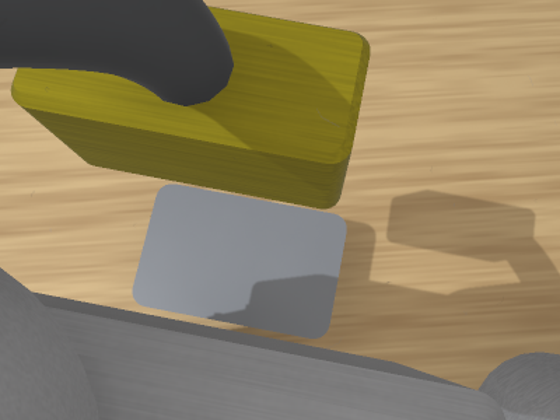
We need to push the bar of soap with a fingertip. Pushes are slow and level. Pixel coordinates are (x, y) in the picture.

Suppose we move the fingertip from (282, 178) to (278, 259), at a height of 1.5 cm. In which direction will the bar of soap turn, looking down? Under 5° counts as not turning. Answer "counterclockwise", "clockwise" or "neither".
clockwise
